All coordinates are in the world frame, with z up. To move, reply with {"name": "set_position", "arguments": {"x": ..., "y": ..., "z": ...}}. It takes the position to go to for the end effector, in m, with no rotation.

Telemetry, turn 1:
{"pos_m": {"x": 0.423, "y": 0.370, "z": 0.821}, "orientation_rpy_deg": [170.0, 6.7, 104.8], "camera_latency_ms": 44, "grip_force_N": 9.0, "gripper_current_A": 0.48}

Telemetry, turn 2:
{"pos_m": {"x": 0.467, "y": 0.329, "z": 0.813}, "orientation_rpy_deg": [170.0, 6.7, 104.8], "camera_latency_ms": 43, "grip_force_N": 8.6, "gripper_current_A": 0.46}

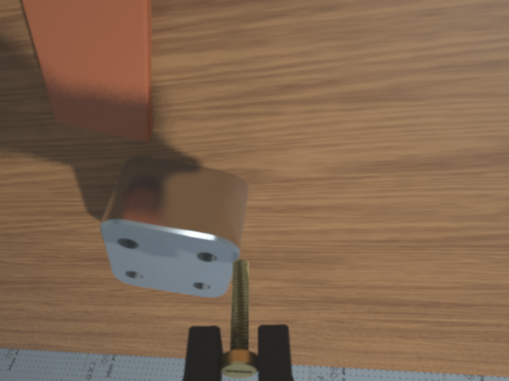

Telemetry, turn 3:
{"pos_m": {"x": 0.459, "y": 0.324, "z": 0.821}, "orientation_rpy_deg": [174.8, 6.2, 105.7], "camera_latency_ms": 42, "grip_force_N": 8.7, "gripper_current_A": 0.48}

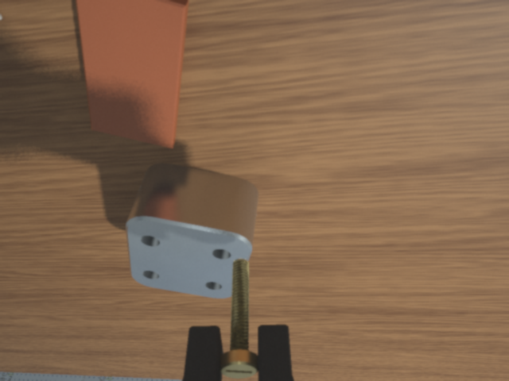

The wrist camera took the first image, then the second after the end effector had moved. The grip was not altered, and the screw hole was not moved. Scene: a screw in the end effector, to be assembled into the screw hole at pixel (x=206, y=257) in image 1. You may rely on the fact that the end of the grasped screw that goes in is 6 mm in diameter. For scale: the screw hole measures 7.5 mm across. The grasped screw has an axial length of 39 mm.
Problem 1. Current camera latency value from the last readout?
42 ms
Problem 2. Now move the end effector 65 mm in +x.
{"name": "set_position", "arguments": {"x": 0.524, "y": 0.324, "z": 0.821}}
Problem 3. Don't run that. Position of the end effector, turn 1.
{"x": 0.423, "y": 0.370, "z": 0.821}
